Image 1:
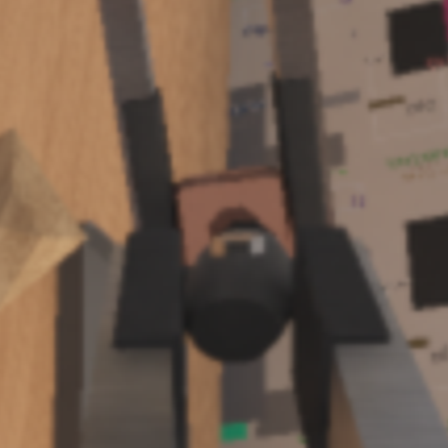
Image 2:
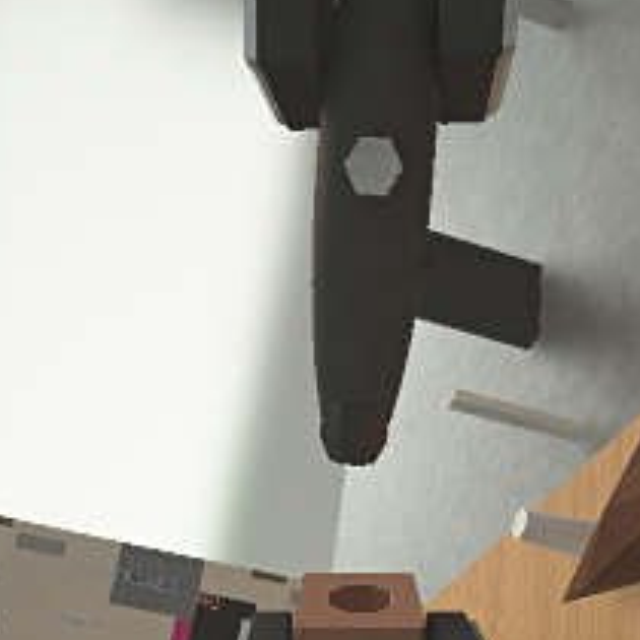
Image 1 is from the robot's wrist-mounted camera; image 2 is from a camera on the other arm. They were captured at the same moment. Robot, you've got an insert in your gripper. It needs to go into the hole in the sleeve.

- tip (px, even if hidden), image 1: [247, 244]
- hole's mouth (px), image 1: [235, 233]
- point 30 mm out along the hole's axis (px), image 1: [238, 251]
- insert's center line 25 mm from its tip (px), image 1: [243, 272]
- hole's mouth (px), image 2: [360, 598]
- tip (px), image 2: [352, 459]
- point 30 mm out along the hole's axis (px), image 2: [364, 422]
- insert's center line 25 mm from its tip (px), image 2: [366, 284]
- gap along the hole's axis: 24 mm
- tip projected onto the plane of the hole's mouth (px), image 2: [349, 598]
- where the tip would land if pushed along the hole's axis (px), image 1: [244, 231]
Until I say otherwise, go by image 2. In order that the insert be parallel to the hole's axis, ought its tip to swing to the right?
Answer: yes
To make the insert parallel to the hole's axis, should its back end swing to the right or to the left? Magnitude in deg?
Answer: 3.3 degrees left
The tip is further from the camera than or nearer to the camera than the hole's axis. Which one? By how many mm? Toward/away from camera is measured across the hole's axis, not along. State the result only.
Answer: 0 mm
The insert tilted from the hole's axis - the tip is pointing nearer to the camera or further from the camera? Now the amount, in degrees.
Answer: 2.9 degrees nearer
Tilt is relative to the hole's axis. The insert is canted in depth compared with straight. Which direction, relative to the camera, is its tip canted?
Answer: Toward the camera
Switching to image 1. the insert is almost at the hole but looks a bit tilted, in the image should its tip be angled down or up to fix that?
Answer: its tip should be angled down.
